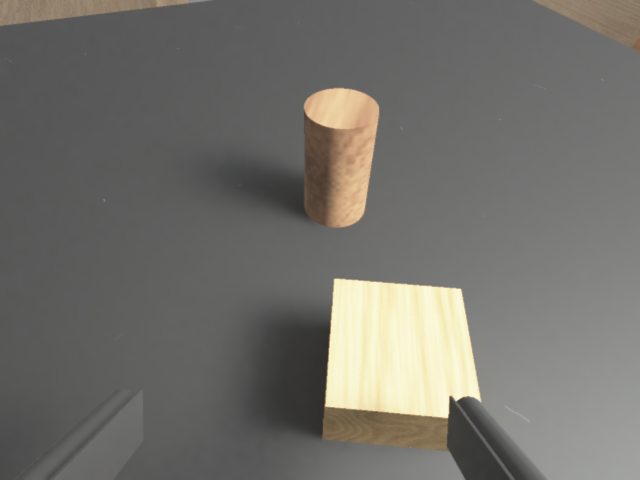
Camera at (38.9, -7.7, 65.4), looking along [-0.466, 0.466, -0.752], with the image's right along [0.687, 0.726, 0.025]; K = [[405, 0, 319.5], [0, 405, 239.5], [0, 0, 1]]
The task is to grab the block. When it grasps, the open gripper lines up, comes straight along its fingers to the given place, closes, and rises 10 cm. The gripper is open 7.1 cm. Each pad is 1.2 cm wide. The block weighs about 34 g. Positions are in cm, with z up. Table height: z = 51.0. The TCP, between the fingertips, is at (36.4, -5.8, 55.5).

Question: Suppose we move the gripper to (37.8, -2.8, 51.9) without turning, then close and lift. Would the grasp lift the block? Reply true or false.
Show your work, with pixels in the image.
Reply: Open fingertips: (287, 420) and (509, 424)
Their height above the table: 0.9 cm
Way in: clear.
The fingers overlap it by 1.4 cm from their tips.
Width at the pads: 4.2 cm
Once gripped, the pads press on it head-on.
Weight: about 34 g
Center of mass: (392, 363)
The pads can hold that.
Answer: true
